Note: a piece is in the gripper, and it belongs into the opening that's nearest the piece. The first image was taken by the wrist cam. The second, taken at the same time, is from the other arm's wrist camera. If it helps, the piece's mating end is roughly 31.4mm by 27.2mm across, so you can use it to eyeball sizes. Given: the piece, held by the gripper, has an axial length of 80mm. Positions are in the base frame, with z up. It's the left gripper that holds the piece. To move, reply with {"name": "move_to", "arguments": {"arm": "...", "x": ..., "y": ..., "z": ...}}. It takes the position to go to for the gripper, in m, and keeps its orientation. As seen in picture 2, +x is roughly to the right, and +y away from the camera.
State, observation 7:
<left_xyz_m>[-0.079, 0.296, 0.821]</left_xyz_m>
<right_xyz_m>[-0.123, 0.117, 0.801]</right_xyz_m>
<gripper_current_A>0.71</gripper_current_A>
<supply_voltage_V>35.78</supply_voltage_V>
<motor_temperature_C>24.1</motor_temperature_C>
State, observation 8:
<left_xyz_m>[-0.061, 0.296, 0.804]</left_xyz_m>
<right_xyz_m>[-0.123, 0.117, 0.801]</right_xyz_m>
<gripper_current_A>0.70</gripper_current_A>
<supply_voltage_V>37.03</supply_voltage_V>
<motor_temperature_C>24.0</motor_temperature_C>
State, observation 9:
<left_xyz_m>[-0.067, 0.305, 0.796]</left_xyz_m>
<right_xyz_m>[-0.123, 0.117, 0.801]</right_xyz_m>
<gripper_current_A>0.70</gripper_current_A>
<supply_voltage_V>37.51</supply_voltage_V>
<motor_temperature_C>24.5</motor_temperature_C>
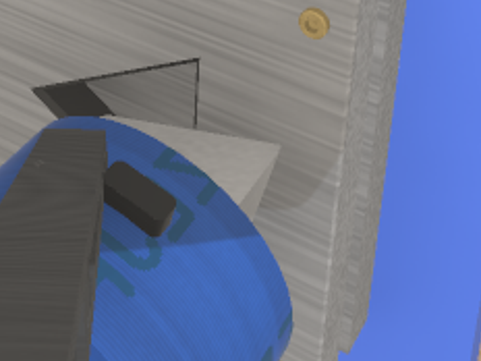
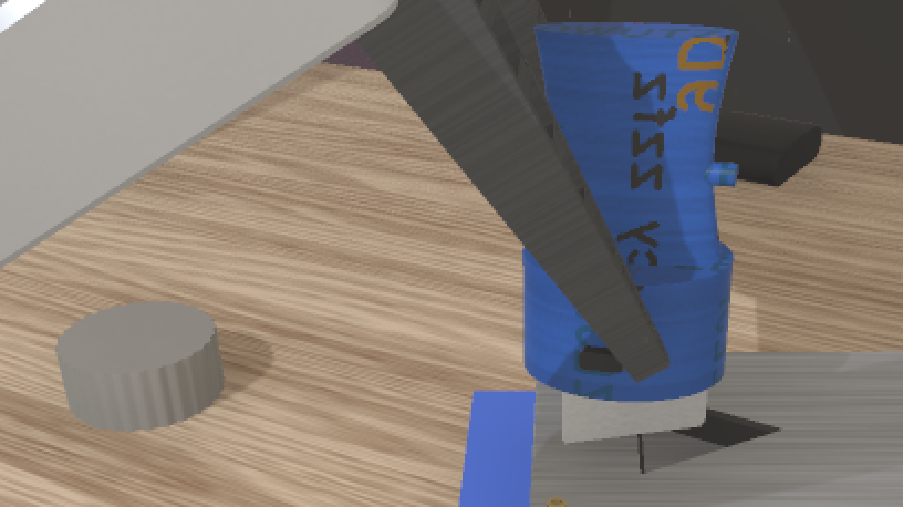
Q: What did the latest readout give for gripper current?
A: 0.70 A
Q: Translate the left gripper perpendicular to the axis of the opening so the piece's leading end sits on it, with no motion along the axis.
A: {"name": "move_to", "arguments": {"arm": "left", "x": -0.053, "y": 0.306, "z": 0.796}}
